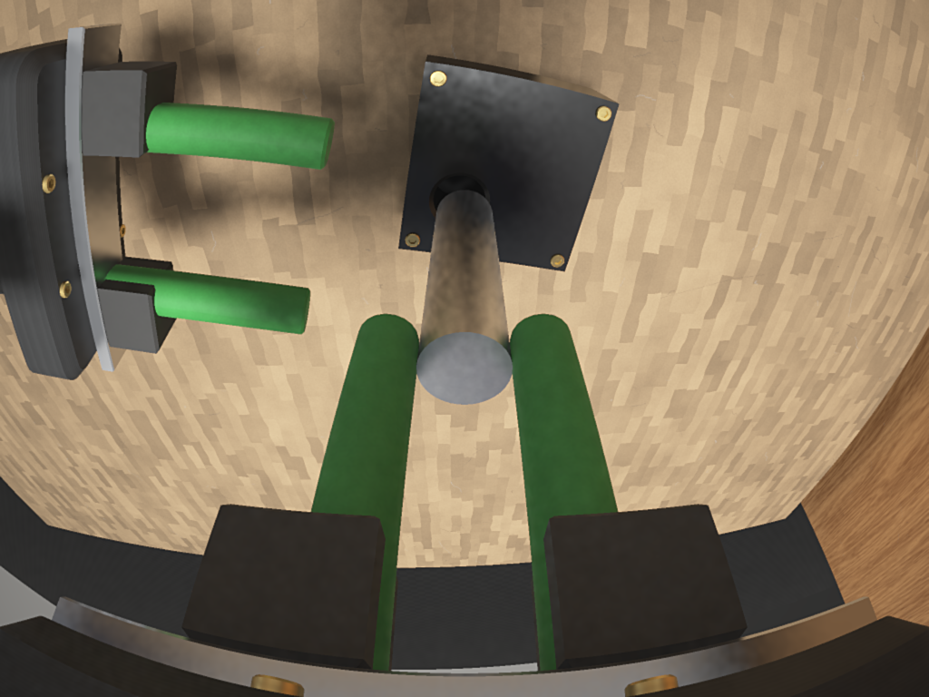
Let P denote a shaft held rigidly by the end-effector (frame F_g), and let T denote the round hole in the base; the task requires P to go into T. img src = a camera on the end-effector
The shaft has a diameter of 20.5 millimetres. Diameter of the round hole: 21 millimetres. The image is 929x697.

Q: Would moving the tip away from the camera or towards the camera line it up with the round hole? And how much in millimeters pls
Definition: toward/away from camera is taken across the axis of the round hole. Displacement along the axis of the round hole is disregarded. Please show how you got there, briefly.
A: Tip at [464, 216], round hole at [459, 201]
Gap along the axis ≈ 17.4 mm
Pushed straight in, it lands at [462, 198]
Its miss has a component of 2.6 px towards the camera
Scale that way ≈ 2.29 px/mm
Offset = 2.6 / 2.29 = 1.1 mm
Final answer: Away, 1.1 mm
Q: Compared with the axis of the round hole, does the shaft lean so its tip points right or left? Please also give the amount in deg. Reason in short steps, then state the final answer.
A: Tip at [464, 216]
50 mm back along its center line: [464, 285]
If it were straight, that would be at [474, 290]
The difference has a component of 9.3 px left
At about 3.65 px/mm, that's 9.3 / 3.65 = 2.5 mm
Its rear end leans asin(2.5 / 50) = 3° that way, so its tip points right
Final answer: Right, 3°
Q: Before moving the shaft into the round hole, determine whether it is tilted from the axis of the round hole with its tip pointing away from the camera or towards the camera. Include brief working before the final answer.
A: If it were straight, the shaft would be seen about 24° from end-on
It's seen about 22° from end-on
Its rear end leans 24 - 22 = 2° towards the camera, so its tip points away from the camera
Final answer: Away
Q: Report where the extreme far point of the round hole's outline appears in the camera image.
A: [462, 224]
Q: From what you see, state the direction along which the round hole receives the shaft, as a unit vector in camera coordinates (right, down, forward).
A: [-0.06, -0.65, 0.76]
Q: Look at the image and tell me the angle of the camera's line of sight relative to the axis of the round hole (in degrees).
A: 22°
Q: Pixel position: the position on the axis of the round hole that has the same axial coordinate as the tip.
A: [461, 219]
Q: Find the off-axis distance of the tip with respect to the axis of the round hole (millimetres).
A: 1.6 mm
